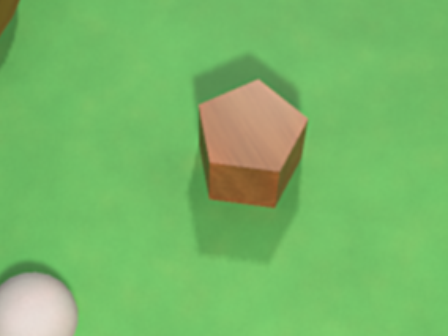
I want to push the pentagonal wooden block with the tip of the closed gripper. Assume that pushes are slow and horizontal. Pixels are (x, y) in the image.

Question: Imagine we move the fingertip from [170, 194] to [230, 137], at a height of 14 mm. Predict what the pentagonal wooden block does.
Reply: It slides, and turns clockwise by about 25° (seen from above).
